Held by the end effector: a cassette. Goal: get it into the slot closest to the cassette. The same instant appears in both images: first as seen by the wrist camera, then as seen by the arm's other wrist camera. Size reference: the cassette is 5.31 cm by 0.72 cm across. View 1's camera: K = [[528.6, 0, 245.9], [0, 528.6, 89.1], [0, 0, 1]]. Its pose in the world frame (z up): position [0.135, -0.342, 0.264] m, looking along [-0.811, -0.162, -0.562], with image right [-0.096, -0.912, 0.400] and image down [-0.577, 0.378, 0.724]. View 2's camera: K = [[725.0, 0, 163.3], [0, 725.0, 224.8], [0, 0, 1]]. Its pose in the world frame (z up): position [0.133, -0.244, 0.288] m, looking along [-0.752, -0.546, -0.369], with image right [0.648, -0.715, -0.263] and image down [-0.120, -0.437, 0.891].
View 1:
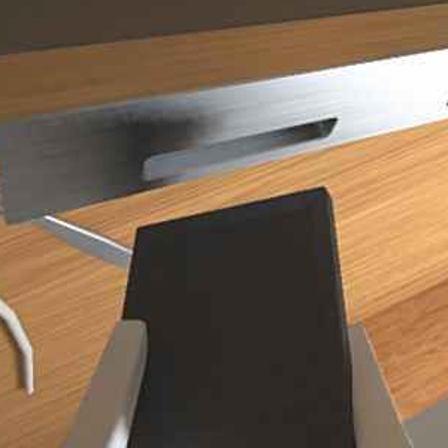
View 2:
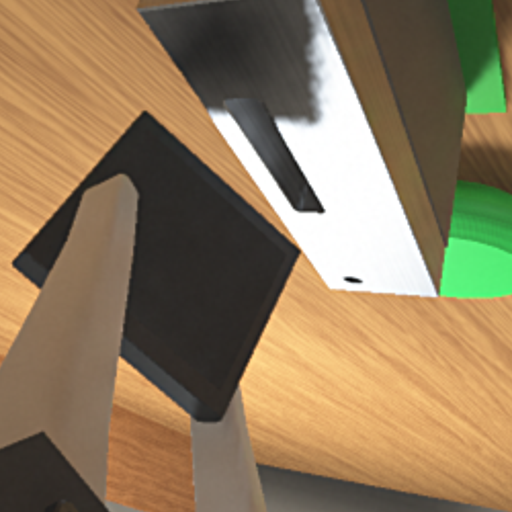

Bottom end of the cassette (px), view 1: (230,213)
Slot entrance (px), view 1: (247,147)
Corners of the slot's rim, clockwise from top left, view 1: (145,159), (339,116), (328,137), (142,181)
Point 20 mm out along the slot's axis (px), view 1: (280,212)
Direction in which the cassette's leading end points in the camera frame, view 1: [0.01, -0.72, 0.69]
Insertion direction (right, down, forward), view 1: [-0.40, -0.72, 0.56]
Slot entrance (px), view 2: (280,163)
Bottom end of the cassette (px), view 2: (217,187)
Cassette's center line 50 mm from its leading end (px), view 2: (125,330)
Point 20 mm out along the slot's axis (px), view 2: (263,233)
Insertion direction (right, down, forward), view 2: [0.26, -0.89, 0.37]
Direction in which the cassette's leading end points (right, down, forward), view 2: [0.43, -0.62, 0.66]
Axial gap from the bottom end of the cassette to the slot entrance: 11.2 mm
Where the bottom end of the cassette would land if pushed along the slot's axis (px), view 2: (228,149)
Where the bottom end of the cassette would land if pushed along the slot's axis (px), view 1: (214,178)

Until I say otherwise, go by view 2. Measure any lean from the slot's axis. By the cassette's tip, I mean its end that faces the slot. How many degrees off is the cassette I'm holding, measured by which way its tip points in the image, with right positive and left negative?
11°

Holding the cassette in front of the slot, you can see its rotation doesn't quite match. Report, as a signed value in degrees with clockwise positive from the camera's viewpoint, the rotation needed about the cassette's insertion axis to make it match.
+36 degrees

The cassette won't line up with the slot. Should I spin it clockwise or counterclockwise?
Spin it 36° clockwise.

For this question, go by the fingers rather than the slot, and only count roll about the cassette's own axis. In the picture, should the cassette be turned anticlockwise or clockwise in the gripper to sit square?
clockwise

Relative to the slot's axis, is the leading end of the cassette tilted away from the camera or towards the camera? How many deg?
Away, 22°

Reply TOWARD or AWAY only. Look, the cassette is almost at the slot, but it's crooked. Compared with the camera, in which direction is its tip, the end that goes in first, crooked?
AWAY

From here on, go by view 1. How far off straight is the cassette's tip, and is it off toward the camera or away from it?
11°, away from the camera

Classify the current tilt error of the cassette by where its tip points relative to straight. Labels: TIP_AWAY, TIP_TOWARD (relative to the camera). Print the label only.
TIP_AWAY
